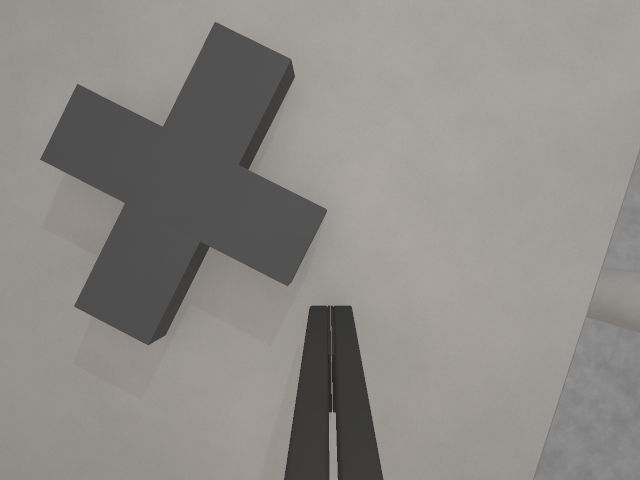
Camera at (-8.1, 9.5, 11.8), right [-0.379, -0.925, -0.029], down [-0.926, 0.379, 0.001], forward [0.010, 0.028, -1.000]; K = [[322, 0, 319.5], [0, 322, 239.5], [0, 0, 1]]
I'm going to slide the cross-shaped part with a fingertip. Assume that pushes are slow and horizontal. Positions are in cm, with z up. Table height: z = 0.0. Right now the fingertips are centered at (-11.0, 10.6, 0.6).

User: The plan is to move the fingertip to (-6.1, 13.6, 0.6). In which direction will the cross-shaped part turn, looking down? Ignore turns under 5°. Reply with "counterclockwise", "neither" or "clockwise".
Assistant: neither
